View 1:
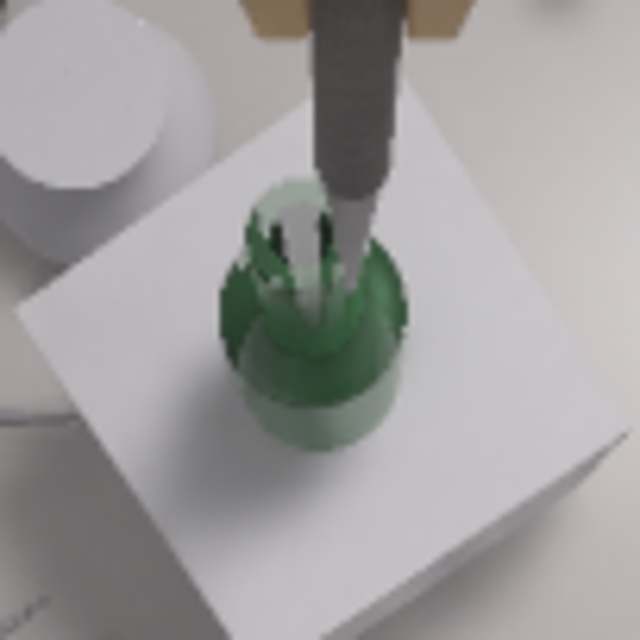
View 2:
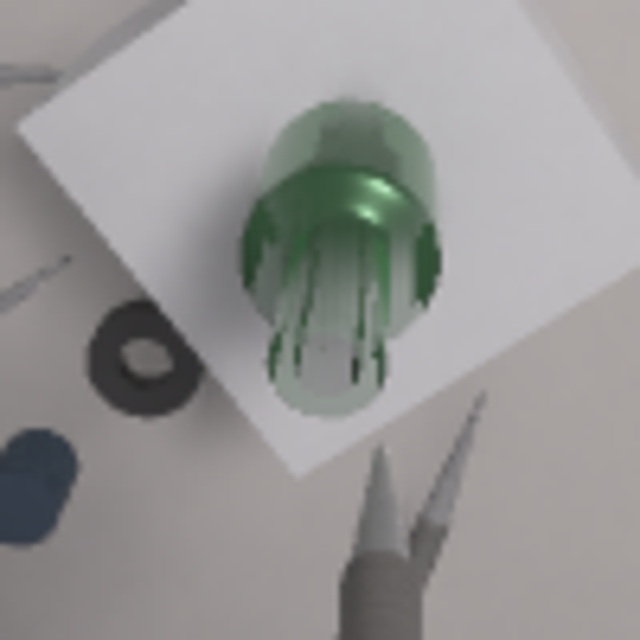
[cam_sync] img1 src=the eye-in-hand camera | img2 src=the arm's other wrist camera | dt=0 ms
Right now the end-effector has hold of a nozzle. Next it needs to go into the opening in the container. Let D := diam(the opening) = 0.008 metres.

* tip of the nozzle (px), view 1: x=350, y=286
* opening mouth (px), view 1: x=301, y=235
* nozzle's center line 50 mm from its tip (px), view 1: x=355, y=67
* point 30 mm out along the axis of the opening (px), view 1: x=288, y=141
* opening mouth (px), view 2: x=326, y=366
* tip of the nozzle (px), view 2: x=380, y=451
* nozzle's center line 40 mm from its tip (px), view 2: x=380, y=628
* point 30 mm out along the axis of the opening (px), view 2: x=310, y=494
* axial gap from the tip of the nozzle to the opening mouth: 6.0 mm
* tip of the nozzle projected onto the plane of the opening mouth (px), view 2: x=381, y=427
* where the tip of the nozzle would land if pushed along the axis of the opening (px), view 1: x=350, y=300
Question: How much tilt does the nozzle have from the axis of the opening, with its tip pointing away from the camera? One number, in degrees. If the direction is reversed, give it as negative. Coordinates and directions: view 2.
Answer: 5
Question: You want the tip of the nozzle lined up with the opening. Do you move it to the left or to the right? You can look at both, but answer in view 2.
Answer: left
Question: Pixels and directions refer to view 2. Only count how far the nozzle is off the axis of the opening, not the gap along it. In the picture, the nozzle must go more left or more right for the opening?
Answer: More left
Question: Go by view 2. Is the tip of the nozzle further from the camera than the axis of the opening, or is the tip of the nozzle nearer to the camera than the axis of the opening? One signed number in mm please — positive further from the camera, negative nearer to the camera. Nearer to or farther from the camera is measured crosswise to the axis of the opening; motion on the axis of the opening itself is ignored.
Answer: 7.4
